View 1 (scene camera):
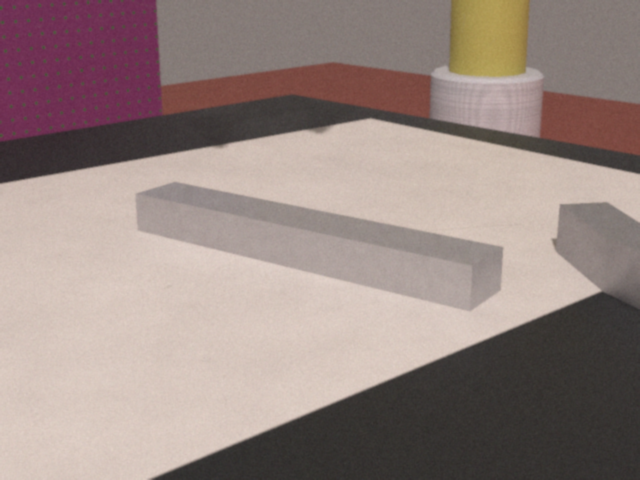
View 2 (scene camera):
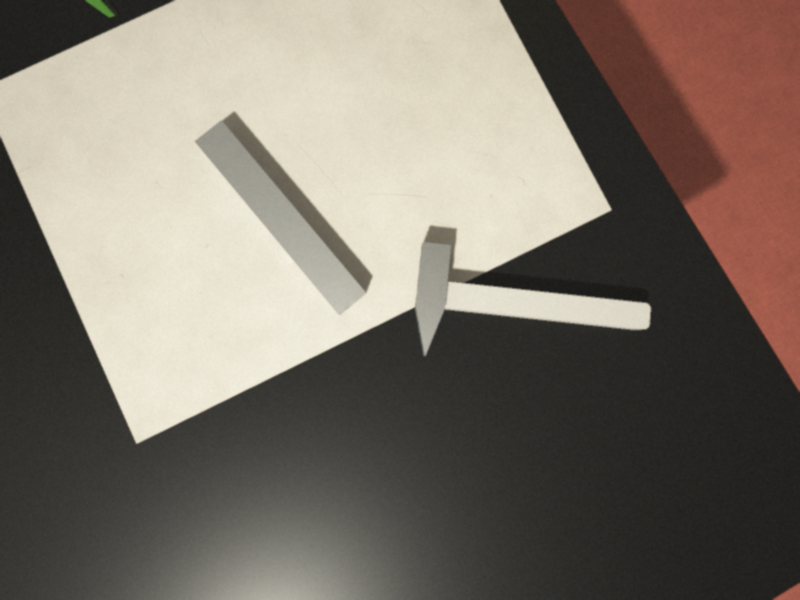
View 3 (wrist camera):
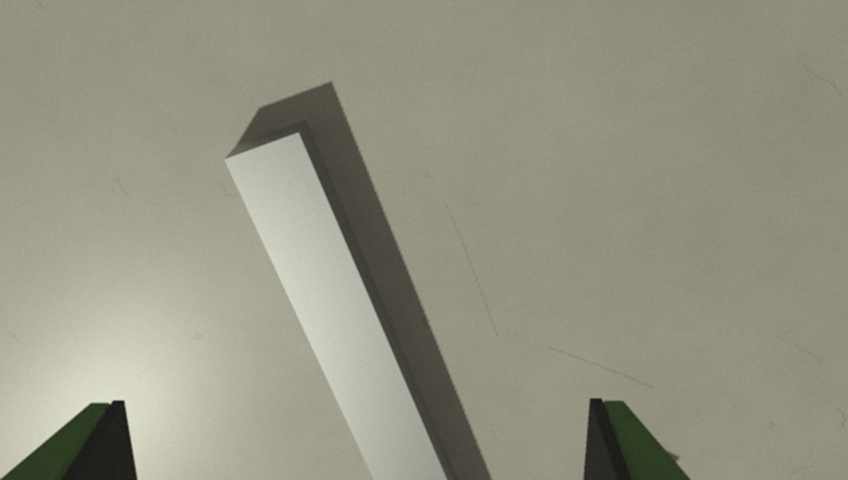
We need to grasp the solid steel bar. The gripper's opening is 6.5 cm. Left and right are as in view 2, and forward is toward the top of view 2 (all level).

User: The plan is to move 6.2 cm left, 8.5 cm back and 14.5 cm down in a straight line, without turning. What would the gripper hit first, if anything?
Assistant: Nothing
